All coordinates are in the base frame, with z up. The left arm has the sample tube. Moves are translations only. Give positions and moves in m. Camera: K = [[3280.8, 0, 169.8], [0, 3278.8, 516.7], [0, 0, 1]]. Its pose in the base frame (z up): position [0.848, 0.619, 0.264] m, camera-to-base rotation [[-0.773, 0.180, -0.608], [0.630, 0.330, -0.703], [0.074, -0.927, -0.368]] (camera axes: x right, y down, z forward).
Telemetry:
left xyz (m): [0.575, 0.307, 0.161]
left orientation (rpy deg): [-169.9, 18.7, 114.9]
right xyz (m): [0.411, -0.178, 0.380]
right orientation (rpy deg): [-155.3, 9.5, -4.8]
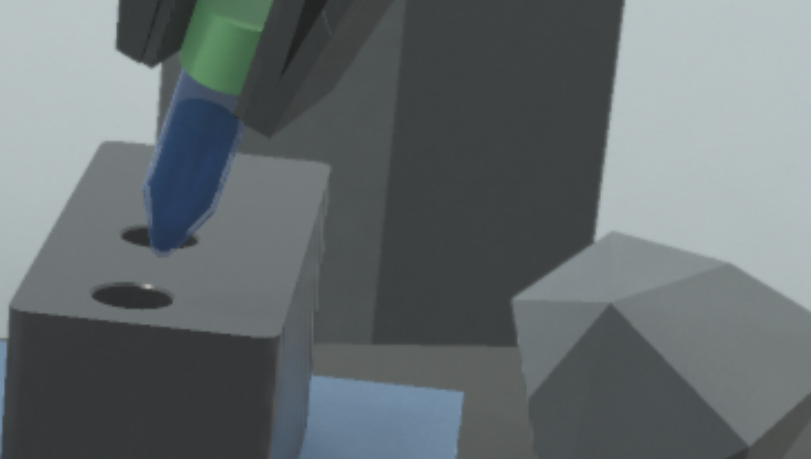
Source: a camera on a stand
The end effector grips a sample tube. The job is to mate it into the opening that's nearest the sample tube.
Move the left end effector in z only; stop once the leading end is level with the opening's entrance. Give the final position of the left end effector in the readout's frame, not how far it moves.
[0.575, 0.307, 0.154]
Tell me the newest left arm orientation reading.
[-169.9, 18.7, 114.9]
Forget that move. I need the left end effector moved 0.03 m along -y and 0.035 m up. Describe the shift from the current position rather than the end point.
[0.000, -0.030, 0.035]
